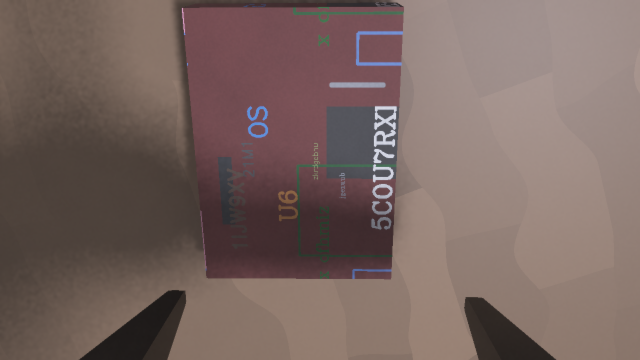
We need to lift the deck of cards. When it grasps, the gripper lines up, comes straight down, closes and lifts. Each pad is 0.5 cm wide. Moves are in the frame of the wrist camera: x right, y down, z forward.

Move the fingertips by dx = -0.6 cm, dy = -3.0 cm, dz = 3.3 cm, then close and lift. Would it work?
Yes

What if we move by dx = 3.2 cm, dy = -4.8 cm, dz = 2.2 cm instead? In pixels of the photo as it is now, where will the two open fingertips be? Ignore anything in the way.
[296, 139] and [542, 144]

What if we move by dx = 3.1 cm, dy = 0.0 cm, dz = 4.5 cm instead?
[296, 271] and [516, 276]

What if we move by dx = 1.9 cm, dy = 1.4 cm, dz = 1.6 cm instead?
[255, 329] and [509, 335]

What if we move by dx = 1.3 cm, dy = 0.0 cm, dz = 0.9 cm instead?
[235, 289] and [499, 295]

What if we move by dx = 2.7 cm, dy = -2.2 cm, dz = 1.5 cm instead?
[279, 216] and [535, 222]
